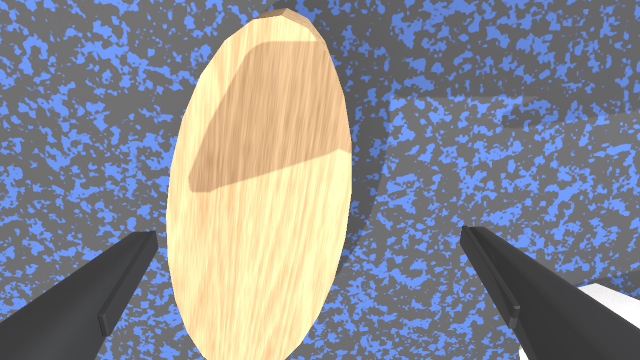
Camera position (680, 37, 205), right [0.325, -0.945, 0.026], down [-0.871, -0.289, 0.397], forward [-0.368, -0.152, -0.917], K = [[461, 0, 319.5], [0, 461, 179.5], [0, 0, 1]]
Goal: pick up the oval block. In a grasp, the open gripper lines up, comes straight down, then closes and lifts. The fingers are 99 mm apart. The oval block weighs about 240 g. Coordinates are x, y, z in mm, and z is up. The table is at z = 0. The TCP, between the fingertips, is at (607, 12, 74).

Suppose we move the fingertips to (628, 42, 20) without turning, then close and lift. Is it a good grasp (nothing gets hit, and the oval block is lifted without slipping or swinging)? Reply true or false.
true
